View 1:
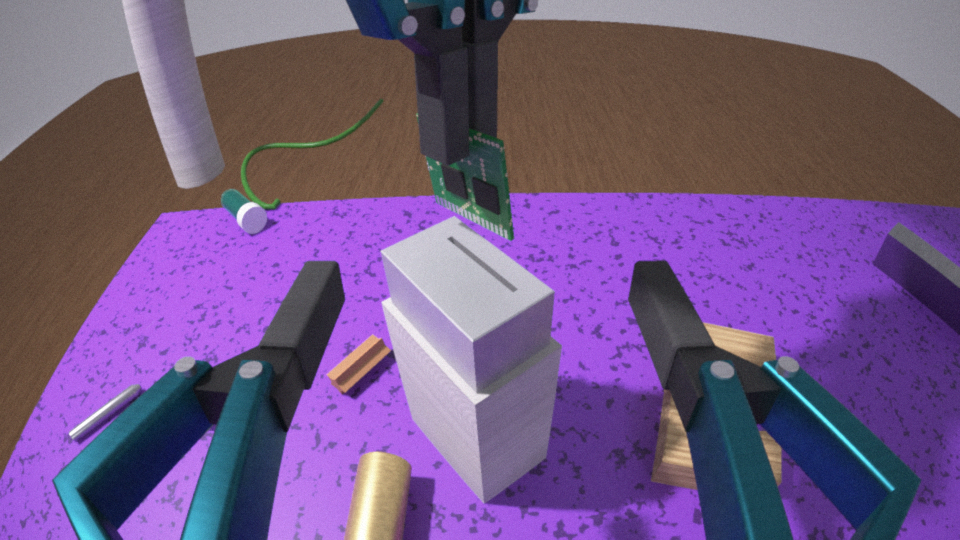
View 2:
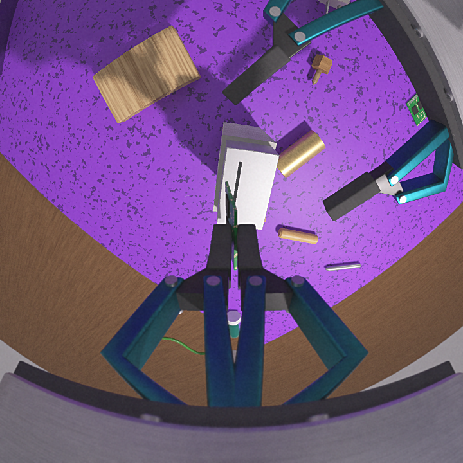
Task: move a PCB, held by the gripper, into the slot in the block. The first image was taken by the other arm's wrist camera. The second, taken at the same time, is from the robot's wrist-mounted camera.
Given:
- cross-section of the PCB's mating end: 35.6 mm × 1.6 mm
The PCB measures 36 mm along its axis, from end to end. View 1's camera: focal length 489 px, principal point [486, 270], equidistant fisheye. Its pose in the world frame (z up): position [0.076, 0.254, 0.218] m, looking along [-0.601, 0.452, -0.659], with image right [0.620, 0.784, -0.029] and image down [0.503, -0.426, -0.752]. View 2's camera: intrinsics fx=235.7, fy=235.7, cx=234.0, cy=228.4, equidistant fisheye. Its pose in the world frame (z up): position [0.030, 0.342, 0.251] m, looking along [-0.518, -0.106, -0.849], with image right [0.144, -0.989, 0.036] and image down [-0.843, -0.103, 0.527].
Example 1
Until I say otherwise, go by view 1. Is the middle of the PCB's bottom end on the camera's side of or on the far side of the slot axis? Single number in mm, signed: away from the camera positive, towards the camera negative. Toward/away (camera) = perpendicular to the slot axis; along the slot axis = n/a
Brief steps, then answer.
View 1: leading end at [473, 220], slot at [480, 262]
View 2: leading end at [226, 208], slot at [236, 189]
Let g be the gap along the axis, d the offset away from view 1's camera, and s the offset to the right in view 1
s ≈ -1.6 mm
In view 1 it looks 14.3 mm out along the axis: 0.76 g + 0.65 d = 14.3
In view 2 it looks -7.1 mm across the axis (right is positive): -0.77 d - 0.64 s = -7.1
Solving: g = 9.8 mm, d = 10.6 mm
Answer: +10.6
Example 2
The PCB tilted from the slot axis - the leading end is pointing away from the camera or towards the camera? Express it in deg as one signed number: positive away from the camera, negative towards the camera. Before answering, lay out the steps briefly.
Leading end at [473, 220]
20 mm back along its center line: [464, 171]
If it were straight, that would be at [470, 168]
The difference has a component of 1.9 px towards the camera
At about 1.56 px/mm, that's 1.9 / 1.56 = 1.2 mm
Its back end leans asin(1.2 / 20) = 3° that way, so its leading end points away from the camera
Answer: +3
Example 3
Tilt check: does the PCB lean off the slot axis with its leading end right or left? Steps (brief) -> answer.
Leading end at [473, 220]
20 mm back along its center line: [464, 171]
If it were straight, that would be at [470, 168]
The difference has a component of 6.0 px left
At about 3.2 px/mm, that's 6.0 / 3.2 = 1.9 mm
Its back end leans asin(1.9 / 20) = 5° that way, so its leading end points right
Answer: Right
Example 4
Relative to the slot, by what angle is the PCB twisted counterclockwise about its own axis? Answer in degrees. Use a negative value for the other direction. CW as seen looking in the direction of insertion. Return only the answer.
+8
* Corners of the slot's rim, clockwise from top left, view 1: [446, 238], [451, 236], [518, 289], [513, 292]
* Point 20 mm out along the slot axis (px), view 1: [477, 212]
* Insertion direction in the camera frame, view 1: [0.03, 0.75, 0.66]
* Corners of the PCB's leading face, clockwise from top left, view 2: [225, 181], [227, 181], [228, 232], [225, 232]
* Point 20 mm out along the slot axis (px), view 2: [237, 202]
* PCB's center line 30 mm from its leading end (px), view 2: [233, 236]
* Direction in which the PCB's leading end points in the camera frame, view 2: [-0.15, -0.54, 0.83]
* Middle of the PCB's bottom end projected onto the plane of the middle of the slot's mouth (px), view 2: [226, 201]
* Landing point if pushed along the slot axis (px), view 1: [474, 243]
